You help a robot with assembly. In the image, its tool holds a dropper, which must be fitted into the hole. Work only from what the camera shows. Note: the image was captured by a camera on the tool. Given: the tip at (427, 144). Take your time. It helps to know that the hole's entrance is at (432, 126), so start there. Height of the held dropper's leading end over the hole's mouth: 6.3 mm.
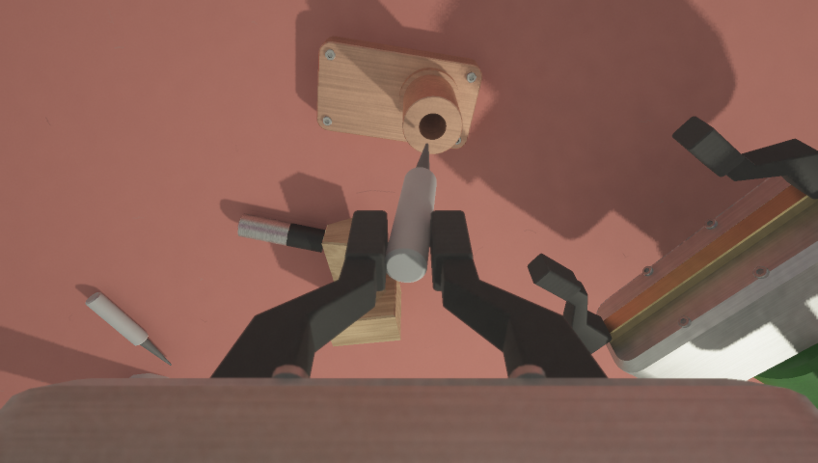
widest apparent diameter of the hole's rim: 28 px
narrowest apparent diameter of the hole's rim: 26 px
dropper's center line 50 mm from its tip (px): (415, 208)
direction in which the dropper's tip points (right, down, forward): [0.11, -0.56, 0.82]
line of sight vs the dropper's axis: 23.1°
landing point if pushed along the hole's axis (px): (426, 138)
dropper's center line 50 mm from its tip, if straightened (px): (432, 210)
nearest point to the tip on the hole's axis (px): (433, 132)
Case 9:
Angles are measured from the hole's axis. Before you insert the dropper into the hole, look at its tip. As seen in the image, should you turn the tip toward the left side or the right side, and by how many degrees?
The left side, 6.0 degrees
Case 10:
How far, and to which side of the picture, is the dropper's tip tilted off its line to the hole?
6.0° to the right
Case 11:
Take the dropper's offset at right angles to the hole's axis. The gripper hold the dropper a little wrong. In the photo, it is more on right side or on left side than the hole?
Left side
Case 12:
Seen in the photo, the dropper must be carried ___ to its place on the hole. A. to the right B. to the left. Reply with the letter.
A
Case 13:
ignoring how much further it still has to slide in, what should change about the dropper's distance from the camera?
make it closer
